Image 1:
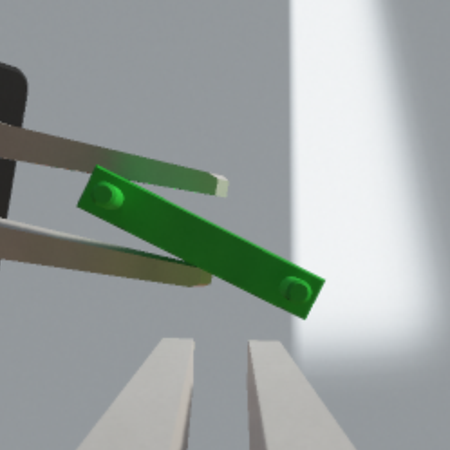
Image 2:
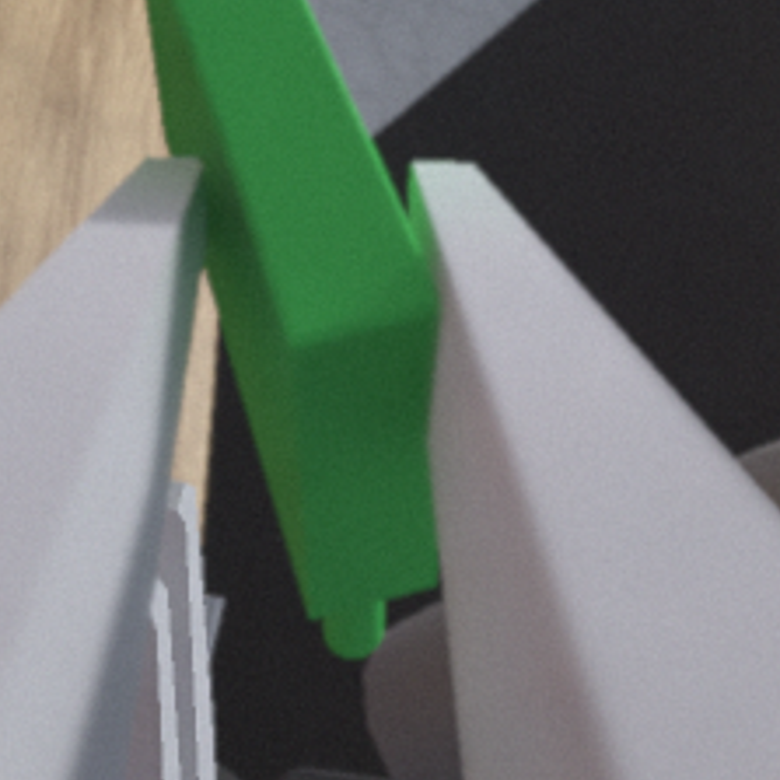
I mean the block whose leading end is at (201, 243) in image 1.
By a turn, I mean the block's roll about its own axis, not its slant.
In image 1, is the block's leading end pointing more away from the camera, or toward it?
toward
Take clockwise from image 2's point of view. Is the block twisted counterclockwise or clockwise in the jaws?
counterclockwise
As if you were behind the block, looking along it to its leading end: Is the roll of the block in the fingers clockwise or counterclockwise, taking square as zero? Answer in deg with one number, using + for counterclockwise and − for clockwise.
+17
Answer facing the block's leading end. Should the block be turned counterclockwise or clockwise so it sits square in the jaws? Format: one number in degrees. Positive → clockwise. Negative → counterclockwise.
-17
